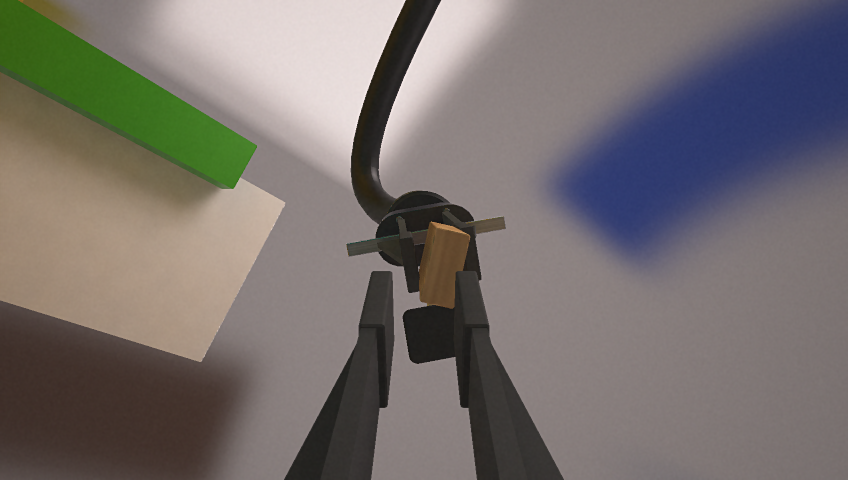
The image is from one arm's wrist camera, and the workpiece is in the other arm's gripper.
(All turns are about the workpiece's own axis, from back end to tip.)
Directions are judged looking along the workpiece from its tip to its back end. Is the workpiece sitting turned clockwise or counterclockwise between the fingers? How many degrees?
22° clockwise
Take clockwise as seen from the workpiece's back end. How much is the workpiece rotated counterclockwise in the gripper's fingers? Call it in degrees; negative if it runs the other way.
+22
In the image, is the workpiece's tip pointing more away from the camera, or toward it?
Toward
